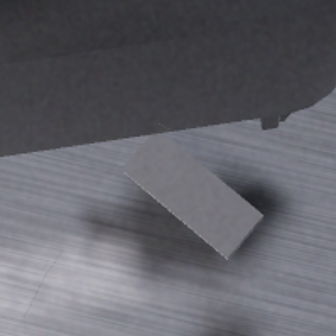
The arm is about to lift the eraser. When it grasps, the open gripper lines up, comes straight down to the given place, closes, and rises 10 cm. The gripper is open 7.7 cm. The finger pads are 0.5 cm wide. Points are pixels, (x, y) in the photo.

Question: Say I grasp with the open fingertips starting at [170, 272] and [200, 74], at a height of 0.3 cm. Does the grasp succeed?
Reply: Yes
